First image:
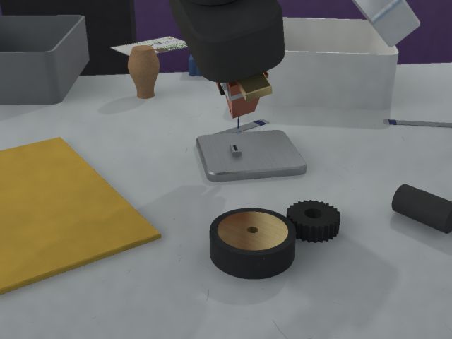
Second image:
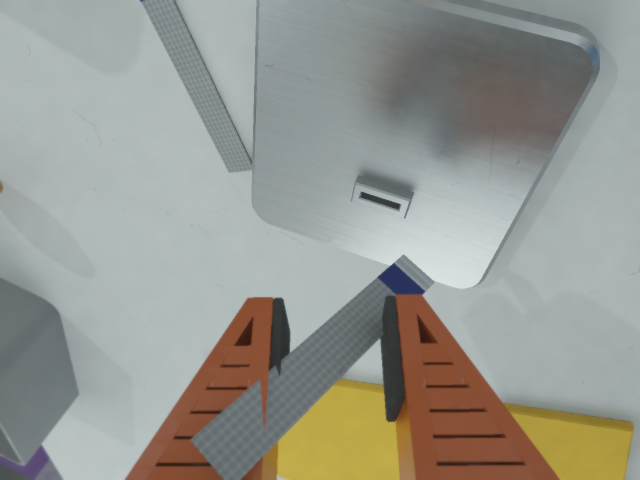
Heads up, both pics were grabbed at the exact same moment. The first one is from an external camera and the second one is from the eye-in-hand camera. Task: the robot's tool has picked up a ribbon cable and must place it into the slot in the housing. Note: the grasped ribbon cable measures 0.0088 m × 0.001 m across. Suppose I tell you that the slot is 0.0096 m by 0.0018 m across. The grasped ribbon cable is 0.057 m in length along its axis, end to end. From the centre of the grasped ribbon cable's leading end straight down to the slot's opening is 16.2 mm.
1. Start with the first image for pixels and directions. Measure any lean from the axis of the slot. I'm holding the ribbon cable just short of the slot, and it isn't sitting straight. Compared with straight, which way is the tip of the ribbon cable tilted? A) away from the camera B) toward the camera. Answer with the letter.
B
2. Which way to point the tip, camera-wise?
Away from the camera.
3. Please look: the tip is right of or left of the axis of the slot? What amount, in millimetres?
1.7 mm right
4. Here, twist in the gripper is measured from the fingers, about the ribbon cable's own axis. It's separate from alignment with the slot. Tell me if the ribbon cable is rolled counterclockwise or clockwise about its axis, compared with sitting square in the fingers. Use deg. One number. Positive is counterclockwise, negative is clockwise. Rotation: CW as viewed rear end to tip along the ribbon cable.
-27
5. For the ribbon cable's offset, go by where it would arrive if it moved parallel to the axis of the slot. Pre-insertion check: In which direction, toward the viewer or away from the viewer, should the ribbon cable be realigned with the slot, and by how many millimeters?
Away from the viewer, 12.9 mm
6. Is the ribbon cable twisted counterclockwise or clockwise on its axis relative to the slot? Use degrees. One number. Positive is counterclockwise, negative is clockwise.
-12
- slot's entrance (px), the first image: [235, 147]
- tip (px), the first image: [238, 134]
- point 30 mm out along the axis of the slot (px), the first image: [235, 107]
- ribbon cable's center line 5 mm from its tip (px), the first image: [238, 126]
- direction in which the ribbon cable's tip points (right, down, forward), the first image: [-0.02, 0.99, 0.10]
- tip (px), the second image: [418, 269]
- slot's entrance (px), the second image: [379, 201]
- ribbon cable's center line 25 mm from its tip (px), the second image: [348, 334]
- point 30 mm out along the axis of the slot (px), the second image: [341, 292]
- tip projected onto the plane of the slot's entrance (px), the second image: [432, 221]
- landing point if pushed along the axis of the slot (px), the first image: [237, 155]
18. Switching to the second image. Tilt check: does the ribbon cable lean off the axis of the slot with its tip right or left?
right
